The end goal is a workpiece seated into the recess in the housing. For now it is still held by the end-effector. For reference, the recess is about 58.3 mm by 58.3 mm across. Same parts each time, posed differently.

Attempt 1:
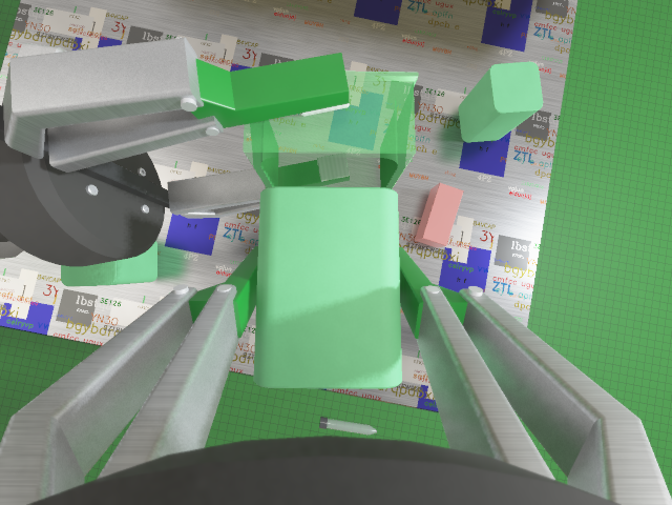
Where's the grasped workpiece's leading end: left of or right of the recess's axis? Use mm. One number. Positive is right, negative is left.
0.0
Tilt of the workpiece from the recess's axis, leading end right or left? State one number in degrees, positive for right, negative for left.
0

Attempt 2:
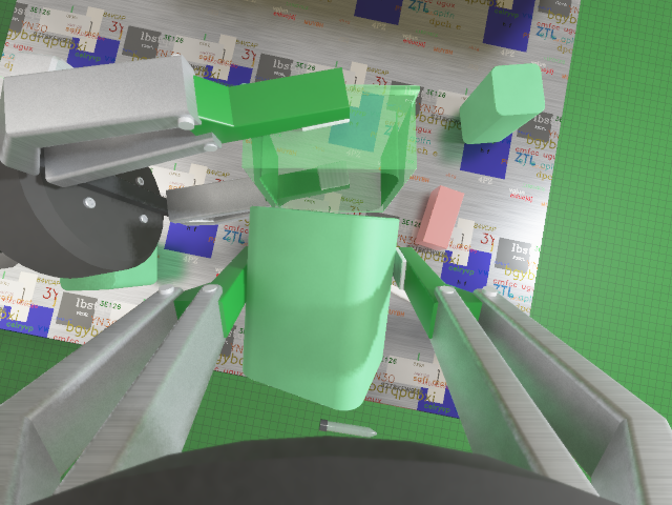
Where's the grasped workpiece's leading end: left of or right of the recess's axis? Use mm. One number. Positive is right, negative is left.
1.0
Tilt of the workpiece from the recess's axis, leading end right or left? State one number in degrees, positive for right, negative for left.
5

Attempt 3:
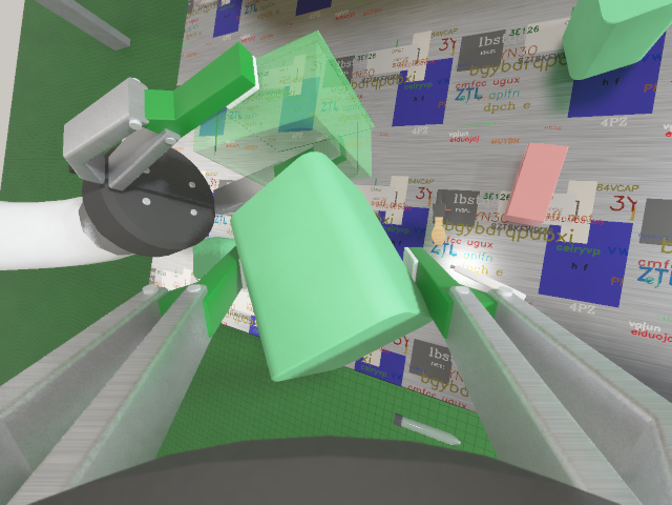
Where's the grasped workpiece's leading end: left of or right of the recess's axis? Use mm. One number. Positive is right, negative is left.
6.2
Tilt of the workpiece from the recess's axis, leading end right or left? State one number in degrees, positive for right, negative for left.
-19

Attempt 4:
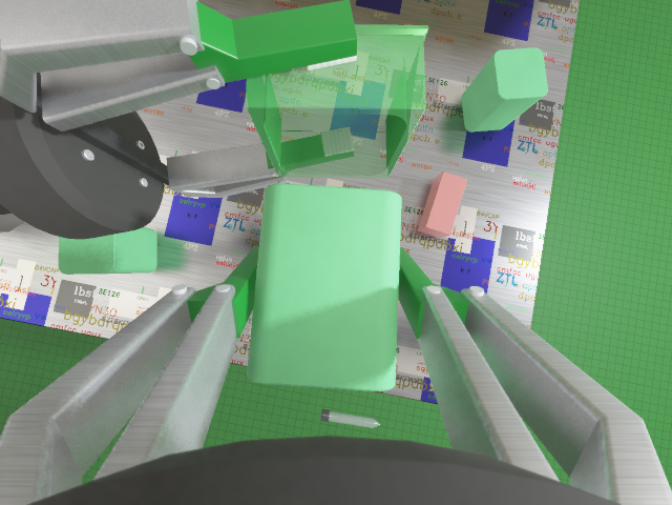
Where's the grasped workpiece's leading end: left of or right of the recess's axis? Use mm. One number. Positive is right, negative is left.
-0.6
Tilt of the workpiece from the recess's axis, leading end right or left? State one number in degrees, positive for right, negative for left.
3

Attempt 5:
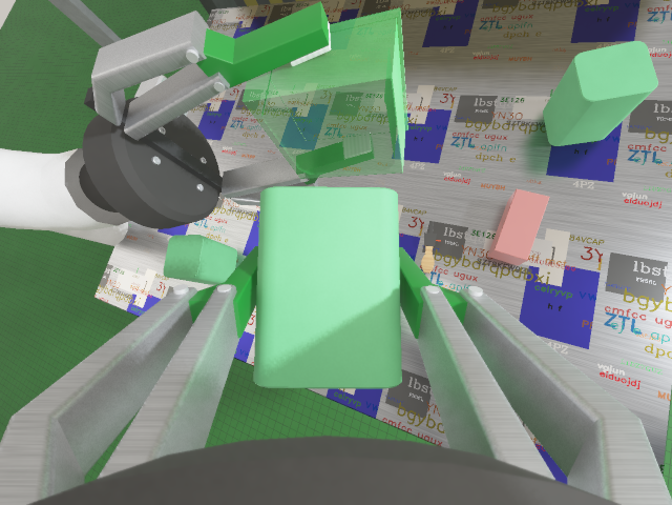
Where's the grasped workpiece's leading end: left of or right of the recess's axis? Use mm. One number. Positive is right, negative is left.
2.2
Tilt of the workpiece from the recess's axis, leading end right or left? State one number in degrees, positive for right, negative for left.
-7

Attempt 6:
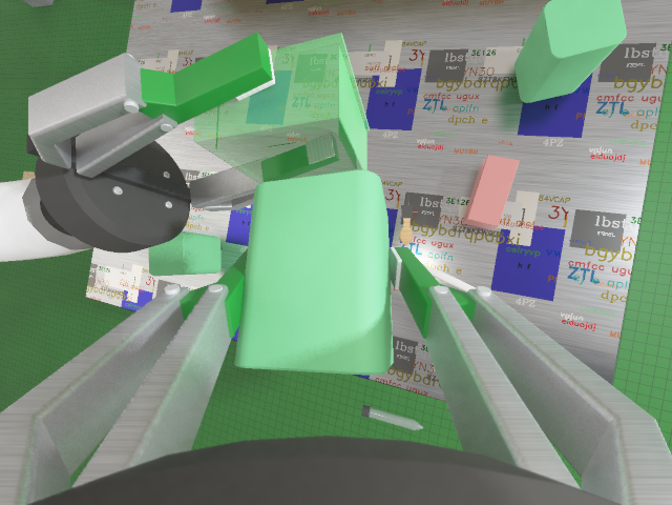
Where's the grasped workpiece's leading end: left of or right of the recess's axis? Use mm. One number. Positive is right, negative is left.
17.6
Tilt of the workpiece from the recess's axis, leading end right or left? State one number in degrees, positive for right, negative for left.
2
